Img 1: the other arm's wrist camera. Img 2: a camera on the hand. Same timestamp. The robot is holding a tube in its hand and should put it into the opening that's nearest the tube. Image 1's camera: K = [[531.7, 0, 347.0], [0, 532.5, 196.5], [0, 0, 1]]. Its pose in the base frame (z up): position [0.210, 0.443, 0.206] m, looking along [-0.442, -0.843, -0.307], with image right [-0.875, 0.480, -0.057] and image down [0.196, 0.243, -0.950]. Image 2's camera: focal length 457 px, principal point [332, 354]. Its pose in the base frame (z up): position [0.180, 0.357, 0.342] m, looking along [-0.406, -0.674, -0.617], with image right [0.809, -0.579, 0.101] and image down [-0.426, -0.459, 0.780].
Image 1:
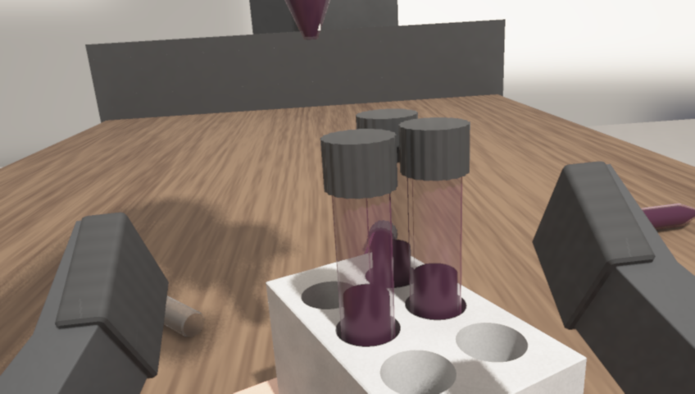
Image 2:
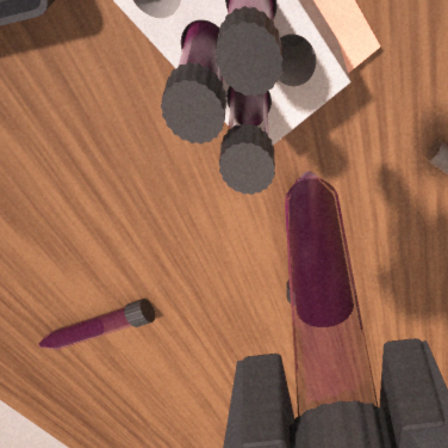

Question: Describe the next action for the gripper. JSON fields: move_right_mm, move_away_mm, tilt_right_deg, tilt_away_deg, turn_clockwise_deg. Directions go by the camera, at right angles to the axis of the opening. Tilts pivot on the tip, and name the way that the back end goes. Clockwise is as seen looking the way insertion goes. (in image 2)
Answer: {"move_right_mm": -0.4, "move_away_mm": -4.5, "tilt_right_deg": 0, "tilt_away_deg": 0, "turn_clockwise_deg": 0}

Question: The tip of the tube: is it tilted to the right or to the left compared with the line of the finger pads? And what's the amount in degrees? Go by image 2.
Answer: 0°
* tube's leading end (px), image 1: [310, 39]
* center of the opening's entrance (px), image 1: [329, 294]
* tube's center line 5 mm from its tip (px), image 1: [309, 22]
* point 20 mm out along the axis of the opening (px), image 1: [325, 242]
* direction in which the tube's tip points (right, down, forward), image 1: [0.06, 0.95, 0.31]
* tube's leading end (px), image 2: [308, 176]
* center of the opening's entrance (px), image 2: [293, 61]
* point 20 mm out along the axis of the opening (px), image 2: [295, 79]
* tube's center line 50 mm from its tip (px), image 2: [321, 280]
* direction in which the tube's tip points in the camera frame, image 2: [-0.10, -0.78, 0.62]
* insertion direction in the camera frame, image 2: [-0.10, -0.78, 0.62]
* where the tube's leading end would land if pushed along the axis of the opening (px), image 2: [295, 72]
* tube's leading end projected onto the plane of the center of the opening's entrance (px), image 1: [329, 288]
